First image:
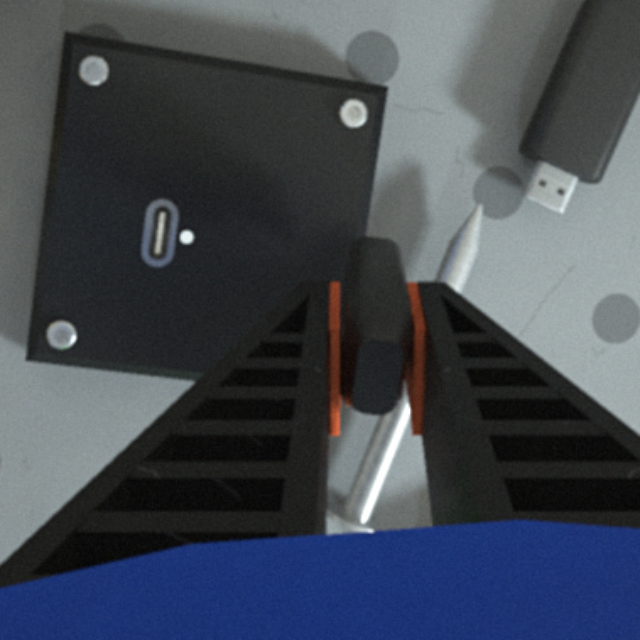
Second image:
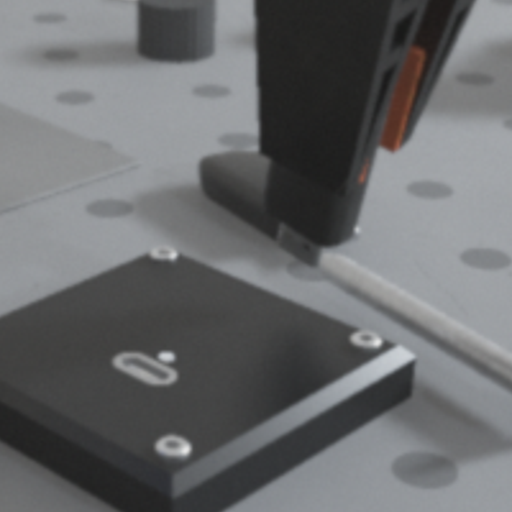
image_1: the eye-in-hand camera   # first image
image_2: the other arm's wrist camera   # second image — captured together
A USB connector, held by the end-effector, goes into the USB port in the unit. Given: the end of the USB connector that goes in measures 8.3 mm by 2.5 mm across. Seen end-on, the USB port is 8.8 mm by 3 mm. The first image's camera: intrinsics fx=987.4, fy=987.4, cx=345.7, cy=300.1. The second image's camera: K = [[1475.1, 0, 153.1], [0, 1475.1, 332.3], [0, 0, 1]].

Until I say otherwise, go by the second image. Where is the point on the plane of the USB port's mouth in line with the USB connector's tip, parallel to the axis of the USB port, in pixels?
[296, 295]
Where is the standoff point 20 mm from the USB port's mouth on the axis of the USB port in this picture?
[145, 243]
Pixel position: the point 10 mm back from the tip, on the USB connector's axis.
[310, 204]
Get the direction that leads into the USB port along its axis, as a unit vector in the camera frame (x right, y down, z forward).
[0.00, 0.88, 0.48]
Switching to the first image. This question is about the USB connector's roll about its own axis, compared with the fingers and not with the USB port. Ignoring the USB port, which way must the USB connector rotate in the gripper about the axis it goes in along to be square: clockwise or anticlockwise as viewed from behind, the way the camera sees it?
anticlockwise
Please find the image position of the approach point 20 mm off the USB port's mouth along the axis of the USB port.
[152, 240]
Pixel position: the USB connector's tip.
[369, 268]
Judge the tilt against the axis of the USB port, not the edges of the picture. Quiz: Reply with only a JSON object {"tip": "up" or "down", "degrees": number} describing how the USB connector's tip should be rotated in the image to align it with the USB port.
{"tip": "down", "degrees": 14}
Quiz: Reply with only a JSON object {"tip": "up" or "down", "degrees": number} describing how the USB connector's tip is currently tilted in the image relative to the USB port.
{"tip": "up", "degrees": 14}
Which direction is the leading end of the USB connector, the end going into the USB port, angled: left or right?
right
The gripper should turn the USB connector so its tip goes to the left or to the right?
So the tip goes to the left.
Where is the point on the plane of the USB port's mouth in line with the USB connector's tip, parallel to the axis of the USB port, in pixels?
[362, 264]
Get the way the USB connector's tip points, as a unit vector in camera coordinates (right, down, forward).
[0.00, -0.36, 0.93]
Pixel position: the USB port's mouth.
[159, 233]
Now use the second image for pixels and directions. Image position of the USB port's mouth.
[145, 368]
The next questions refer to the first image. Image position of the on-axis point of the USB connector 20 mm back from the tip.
[372, 314]
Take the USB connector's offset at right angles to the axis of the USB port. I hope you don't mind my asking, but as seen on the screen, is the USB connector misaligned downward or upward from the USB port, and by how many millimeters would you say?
Downward, 5.5 mm
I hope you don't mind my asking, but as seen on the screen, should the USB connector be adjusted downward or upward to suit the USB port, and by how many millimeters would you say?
Upward, 5.5 mm
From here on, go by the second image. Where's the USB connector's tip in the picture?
[298, 254]
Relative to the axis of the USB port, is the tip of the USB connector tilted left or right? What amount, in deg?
7 degrees left
